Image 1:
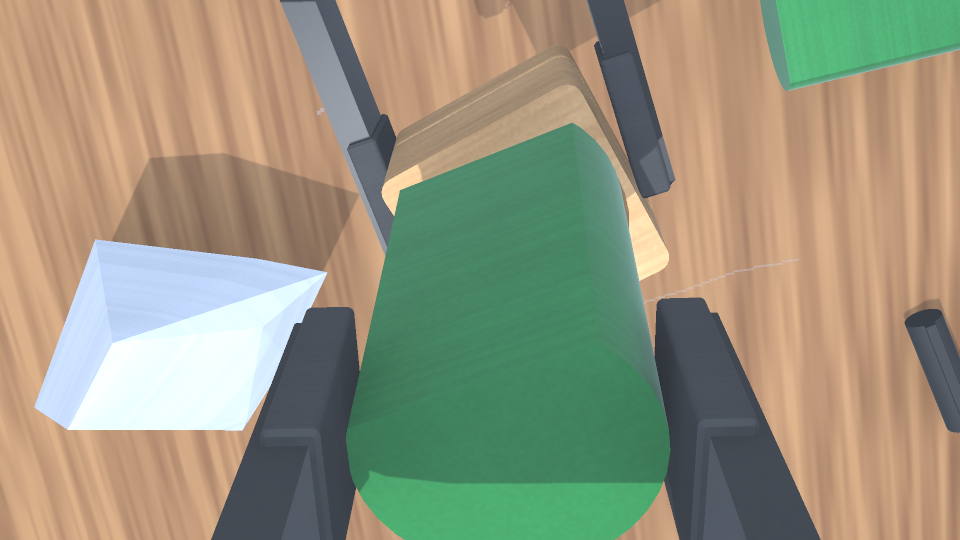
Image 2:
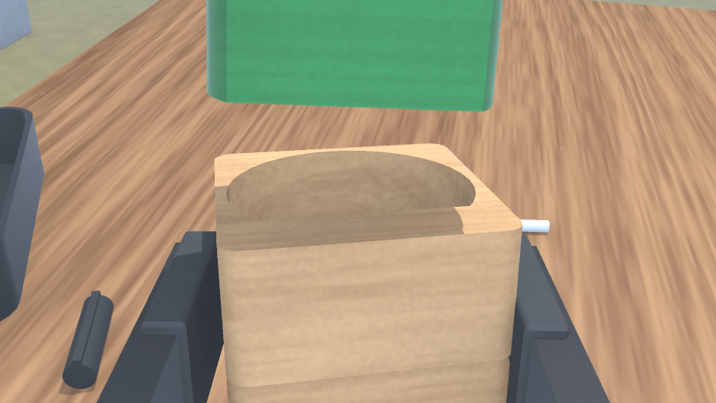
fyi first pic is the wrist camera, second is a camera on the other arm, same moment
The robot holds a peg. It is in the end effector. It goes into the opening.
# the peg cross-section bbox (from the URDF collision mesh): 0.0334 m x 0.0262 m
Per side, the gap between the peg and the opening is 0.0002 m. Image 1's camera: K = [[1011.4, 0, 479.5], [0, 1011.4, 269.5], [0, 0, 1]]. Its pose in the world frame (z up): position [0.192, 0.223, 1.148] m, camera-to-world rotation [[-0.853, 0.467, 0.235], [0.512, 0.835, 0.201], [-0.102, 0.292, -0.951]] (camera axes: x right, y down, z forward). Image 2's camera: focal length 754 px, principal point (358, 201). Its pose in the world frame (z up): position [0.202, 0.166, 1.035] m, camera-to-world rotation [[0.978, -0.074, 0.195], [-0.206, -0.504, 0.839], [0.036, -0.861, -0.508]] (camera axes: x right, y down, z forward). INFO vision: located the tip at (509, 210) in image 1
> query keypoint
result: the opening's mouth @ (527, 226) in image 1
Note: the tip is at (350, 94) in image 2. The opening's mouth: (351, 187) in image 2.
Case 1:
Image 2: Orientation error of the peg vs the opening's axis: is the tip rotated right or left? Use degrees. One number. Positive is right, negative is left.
-3
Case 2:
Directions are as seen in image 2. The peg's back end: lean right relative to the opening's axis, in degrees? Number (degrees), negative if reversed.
3
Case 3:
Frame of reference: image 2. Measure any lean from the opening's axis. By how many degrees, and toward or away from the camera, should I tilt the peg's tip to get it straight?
5 degrees, away from the camera.
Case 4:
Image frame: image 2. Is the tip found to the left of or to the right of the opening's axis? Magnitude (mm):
0.0 mm
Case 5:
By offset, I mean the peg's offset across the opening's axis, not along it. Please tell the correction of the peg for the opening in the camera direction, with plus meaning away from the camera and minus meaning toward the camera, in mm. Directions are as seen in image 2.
+9.4 mm
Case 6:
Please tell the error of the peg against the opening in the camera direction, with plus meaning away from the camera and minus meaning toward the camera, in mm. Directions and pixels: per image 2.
-9.4 mm
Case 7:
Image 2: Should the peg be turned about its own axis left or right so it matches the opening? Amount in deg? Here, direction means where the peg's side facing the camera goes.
6° right
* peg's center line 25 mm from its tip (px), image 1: (508, 301)
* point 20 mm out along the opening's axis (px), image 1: (531, 278)
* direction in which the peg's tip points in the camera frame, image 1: [0.03, -0.51, 0.86]
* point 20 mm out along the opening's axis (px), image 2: (350, 39)
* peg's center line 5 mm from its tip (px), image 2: (352, 51)
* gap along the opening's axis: 15.1 mm
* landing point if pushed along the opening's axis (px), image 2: (350, 212)
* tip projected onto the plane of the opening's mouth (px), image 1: (508, 175)
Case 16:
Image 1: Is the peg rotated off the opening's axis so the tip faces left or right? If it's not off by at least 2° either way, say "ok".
ok
